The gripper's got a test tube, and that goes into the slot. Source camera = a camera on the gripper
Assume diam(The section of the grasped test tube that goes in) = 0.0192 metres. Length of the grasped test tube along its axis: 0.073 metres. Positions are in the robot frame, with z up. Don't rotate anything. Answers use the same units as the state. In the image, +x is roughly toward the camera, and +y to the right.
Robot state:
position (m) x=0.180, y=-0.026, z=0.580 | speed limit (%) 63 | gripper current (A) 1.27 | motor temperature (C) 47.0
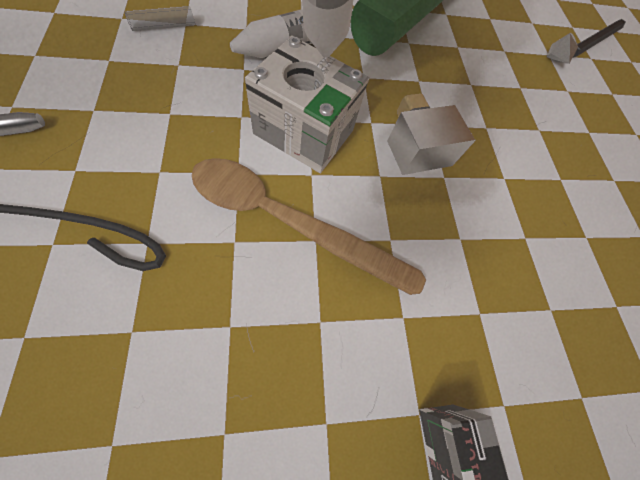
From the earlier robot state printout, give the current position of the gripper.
x=0.180, y=-0.026, z=0.580
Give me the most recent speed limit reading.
63%
